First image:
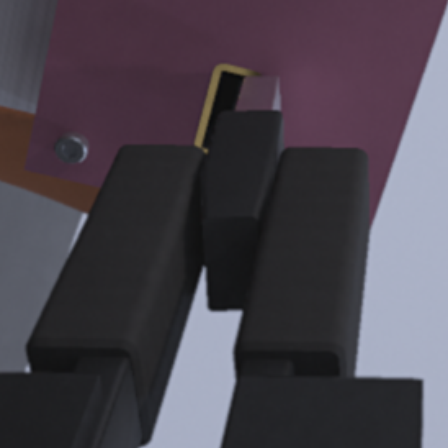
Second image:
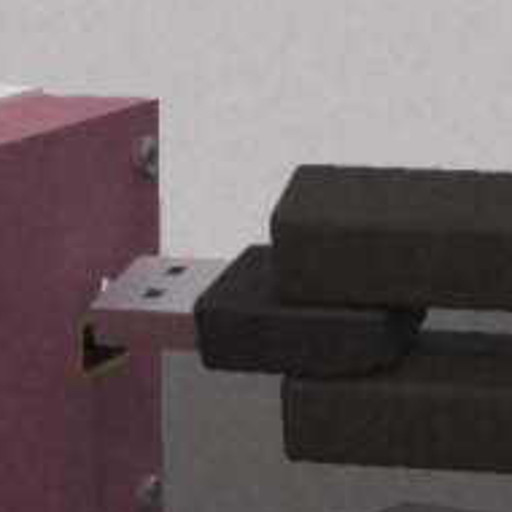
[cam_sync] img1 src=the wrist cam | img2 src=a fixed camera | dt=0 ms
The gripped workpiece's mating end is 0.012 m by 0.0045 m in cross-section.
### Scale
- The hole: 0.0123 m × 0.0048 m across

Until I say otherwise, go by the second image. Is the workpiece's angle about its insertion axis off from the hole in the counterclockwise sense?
Yes.
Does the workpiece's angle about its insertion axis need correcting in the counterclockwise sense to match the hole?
No.
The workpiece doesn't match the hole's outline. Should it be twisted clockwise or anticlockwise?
clockwise
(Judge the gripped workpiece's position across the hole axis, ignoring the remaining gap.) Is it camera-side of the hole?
Yes.
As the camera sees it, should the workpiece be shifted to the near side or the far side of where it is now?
the far side
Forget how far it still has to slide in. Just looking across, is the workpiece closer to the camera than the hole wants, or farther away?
closer
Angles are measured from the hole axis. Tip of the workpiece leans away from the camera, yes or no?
Yes
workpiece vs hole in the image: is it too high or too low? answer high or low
high
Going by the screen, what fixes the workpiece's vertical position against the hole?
Bring it lower
